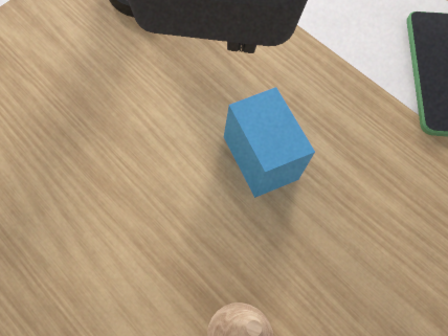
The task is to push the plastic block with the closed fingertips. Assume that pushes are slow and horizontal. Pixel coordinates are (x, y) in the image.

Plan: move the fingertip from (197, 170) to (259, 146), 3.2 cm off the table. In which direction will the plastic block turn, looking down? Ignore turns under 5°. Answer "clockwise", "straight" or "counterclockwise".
straight
